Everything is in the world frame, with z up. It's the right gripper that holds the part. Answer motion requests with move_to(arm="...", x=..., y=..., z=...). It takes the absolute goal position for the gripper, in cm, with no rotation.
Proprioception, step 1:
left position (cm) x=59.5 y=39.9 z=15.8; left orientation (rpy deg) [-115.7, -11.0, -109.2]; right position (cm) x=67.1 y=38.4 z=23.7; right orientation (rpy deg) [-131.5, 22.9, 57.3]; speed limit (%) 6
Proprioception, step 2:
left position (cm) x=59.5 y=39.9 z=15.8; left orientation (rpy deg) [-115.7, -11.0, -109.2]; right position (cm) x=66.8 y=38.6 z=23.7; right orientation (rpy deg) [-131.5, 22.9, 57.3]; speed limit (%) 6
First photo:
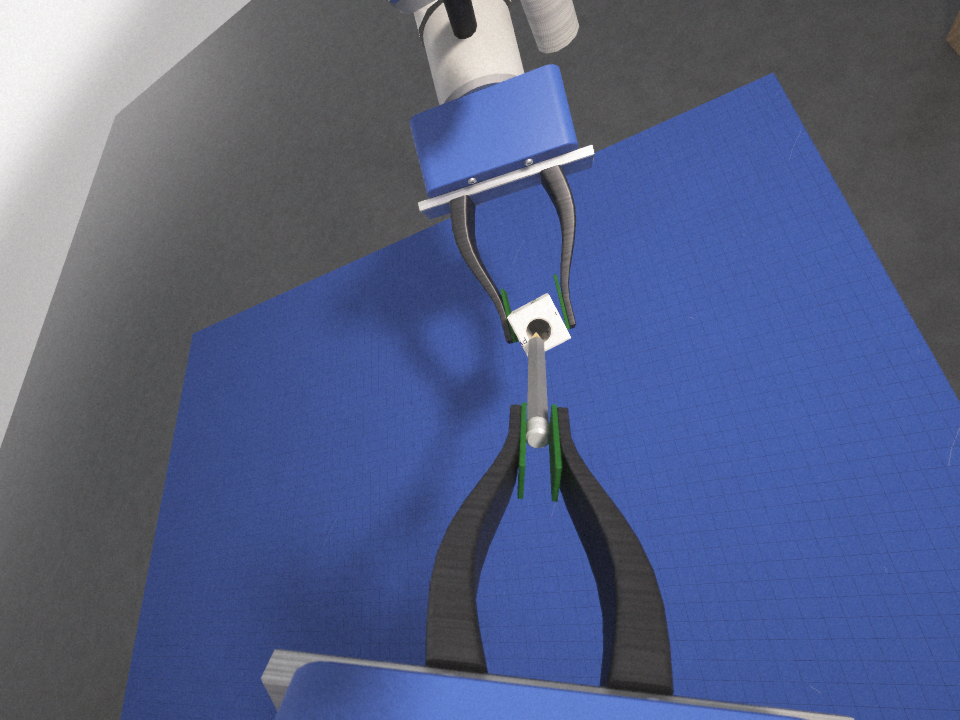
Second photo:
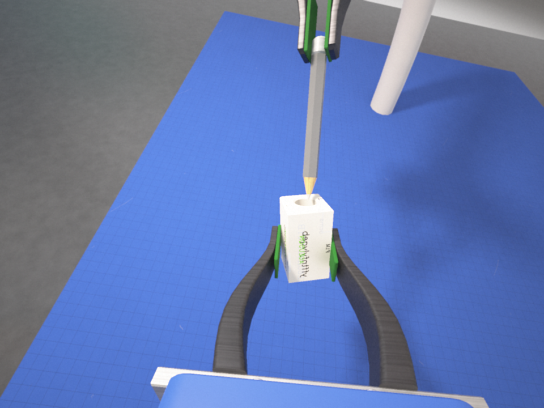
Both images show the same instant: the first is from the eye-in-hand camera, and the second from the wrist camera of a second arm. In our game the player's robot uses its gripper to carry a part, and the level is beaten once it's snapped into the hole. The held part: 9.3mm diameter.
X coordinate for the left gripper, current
59.5
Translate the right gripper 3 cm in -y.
move_to(arm="right", x=66.8, y=35.6, z=23.7)
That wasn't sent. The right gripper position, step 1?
x=67.1 y=38.4 z=23.7
